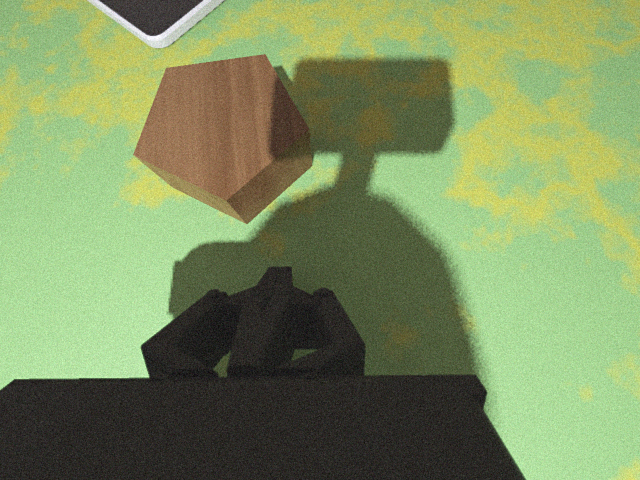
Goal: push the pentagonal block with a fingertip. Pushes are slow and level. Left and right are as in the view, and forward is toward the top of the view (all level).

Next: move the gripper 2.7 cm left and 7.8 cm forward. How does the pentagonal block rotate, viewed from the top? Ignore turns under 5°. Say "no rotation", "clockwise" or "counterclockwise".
no rotation

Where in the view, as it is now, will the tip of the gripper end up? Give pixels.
[239, 144]

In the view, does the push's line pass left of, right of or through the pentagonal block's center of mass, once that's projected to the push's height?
Through it
